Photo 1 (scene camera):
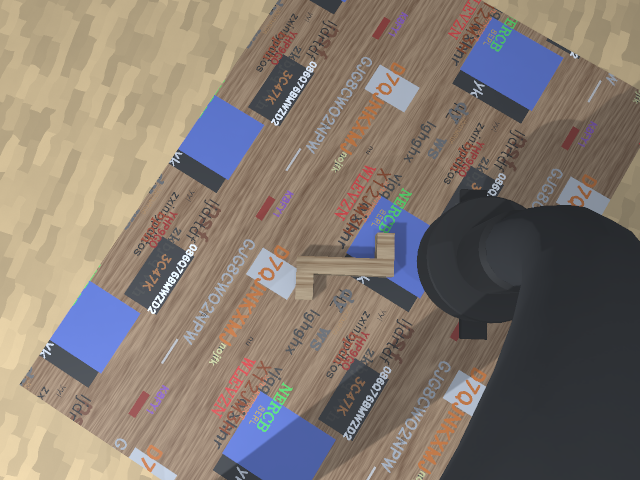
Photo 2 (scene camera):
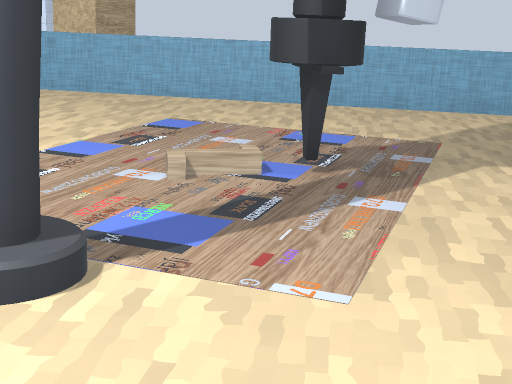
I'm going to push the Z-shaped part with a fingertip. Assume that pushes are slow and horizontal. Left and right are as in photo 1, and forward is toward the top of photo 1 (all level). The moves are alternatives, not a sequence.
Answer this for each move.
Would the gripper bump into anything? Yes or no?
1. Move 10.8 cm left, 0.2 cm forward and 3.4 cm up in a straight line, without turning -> No
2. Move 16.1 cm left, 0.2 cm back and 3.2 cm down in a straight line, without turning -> Yes
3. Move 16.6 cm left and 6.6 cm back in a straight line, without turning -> No
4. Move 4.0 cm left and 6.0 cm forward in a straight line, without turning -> No
